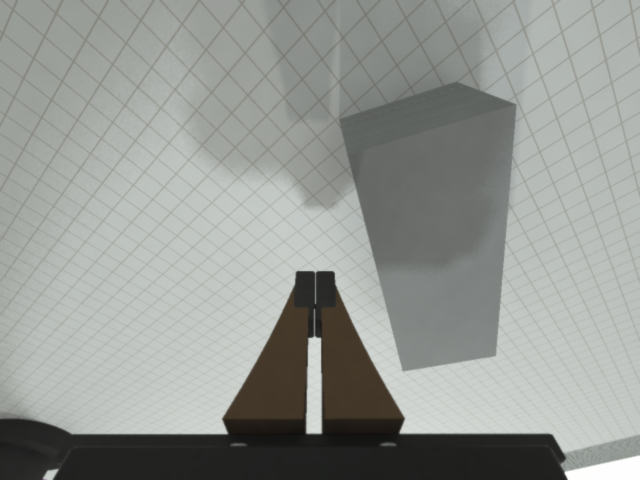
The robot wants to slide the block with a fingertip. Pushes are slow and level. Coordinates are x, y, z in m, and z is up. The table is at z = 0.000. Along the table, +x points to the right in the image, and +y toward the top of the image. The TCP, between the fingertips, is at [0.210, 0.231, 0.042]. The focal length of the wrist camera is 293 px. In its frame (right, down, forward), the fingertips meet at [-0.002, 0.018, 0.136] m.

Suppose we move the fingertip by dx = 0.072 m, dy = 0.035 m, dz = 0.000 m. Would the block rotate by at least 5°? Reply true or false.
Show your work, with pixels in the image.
The push goes from [315, 279] to [495, 214].
In the image, it goes mostly right.
The center of mass is at [425, 249]. Projected to the push's height, it's at [437, 273].
The push's line passes above the center of mass.
Pushing right, above the center of mass, turns it clockwise.
Answer: true
